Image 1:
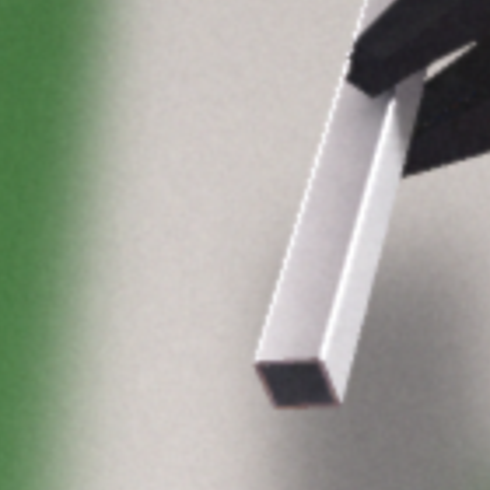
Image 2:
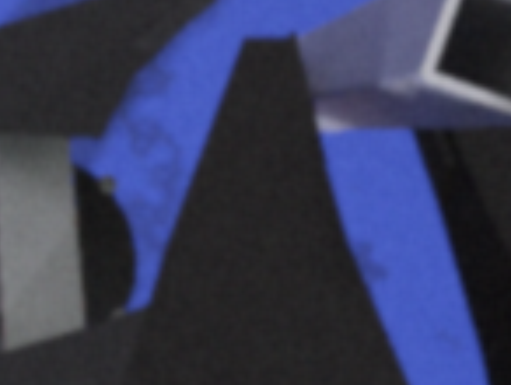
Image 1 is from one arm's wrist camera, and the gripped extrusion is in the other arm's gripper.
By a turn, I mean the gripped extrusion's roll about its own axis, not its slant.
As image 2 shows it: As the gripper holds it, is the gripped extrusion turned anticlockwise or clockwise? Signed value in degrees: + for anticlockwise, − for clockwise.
-21
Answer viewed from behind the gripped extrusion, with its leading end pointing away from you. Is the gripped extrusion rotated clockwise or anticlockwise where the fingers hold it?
clockwise
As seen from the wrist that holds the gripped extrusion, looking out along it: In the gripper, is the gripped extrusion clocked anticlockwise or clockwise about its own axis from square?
clockwise
